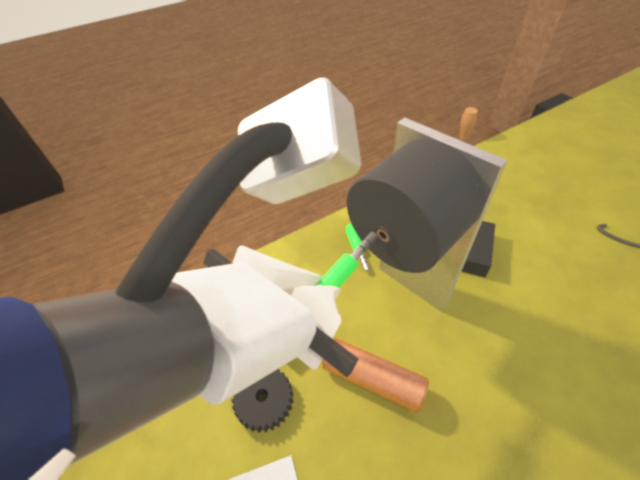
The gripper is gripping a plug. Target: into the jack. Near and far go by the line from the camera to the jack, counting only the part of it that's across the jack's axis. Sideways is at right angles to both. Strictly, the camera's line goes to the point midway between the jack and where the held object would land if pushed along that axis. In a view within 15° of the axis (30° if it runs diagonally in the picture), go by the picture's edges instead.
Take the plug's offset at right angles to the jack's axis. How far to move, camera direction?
7 mm toward the camera.
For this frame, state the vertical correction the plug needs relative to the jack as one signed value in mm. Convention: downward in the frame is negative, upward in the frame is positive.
-5 mm
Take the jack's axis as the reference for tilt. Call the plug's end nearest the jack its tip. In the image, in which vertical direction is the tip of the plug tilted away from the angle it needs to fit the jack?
Up
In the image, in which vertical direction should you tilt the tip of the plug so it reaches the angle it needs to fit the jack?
Down
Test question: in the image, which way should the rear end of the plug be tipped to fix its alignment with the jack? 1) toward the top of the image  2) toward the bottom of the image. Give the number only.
1
